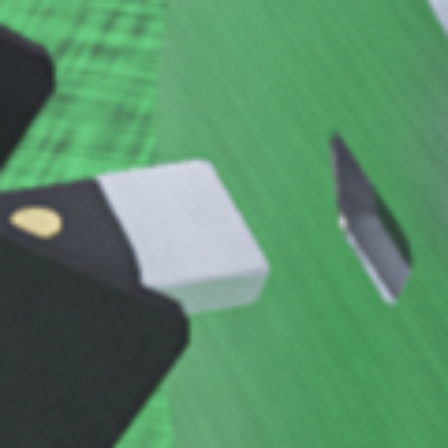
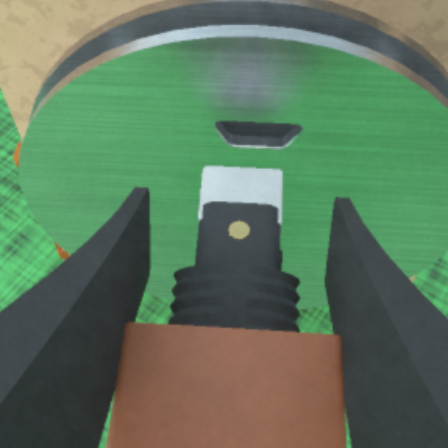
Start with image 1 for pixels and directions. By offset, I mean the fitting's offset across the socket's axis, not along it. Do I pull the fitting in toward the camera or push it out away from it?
Pull it in toward the camera, 2.8 mm.
